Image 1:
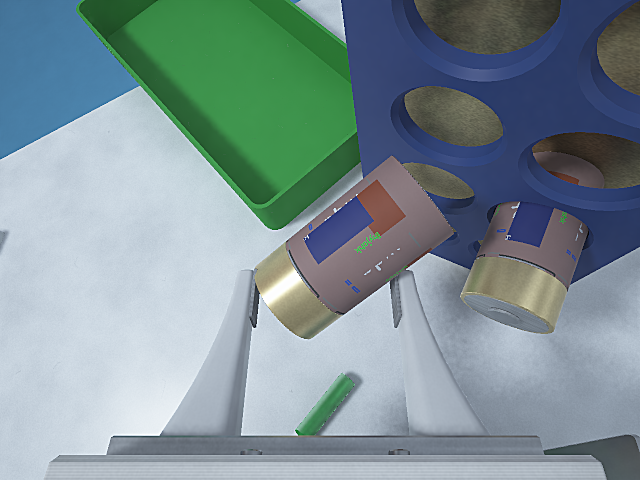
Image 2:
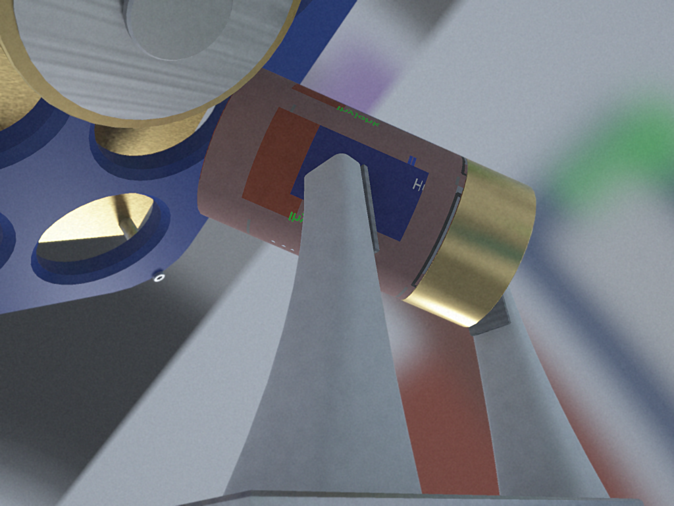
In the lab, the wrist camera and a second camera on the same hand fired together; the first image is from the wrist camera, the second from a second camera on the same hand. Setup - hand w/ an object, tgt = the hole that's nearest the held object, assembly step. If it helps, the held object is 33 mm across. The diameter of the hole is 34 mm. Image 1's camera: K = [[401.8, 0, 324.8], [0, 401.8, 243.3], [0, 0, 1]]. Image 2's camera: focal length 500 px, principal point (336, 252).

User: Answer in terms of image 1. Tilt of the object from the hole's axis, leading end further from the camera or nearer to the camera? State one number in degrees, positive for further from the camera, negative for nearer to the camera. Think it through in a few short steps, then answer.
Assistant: If it were straight, the object would be seen about 64° from end-on
It's seen about 86° from end-on
Its back end leans 86 - 64 = 22° further from the camera, so its leading end points nearer to the camera
Final answer: -22

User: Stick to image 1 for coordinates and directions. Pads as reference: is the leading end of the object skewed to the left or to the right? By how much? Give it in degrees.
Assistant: Right, 50°

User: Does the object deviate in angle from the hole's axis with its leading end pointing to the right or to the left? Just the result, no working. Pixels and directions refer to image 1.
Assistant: Right

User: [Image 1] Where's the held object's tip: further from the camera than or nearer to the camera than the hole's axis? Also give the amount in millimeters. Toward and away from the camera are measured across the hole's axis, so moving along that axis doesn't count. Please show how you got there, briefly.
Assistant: Image 1: leading end at (423, 193), hole at (445, 130)
Image 2: leading end at (231, 142), hole at (172, 122)
Let g be the gap along the axis, d the offset away from image 1's camera, and s the offset to the right in image 1
s ≈ 2.1 mm
In image 1 it looks 20.9 mm out along the axis: 0.83 g + 0.56 d - 0.01 s = 20.9
In image 2 it looks 7.9 mm across the axis (right is positive): 0.86 d - 0.52 s = 7.9
Solving: g = 18.2 mm, d = 10.5 mm
Final answer: Further, 10.5 mm
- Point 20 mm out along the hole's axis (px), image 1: (421, 182)
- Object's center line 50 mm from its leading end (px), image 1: (308, 282)
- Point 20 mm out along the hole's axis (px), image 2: (215, 184)
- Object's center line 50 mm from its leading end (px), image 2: (446, 236)
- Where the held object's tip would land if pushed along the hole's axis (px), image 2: (189, 85)
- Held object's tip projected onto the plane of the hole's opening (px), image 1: (443, 149)
